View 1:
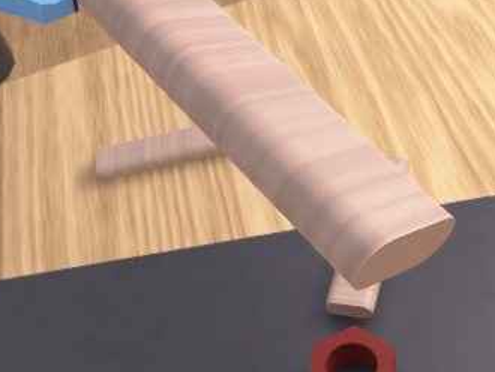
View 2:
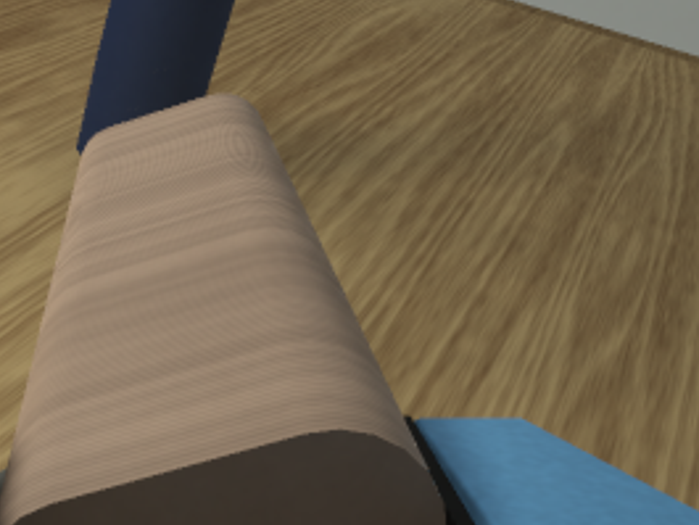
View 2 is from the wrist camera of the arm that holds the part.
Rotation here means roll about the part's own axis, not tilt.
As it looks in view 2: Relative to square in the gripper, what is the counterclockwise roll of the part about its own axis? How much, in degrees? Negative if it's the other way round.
19
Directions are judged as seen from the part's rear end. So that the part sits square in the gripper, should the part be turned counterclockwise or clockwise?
Clockwise
